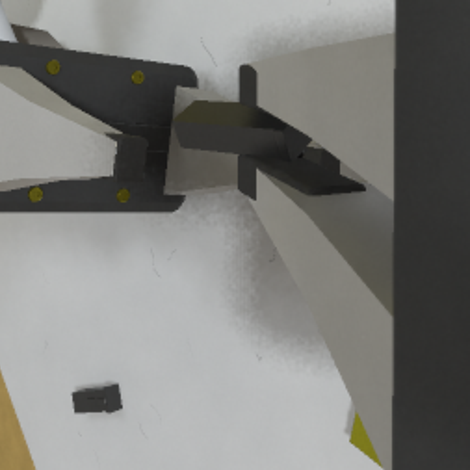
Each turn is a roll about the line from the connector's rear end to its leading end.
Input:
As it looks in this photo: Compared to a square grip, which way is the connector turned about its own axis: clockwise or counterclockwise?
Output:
counterclockwise
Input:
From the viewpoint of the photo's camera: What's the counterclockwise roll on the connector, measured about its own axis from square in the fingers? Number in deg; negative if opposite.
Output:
24.6
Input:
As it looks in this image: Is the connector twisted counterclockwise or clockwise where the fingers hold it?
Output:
counterclockwise
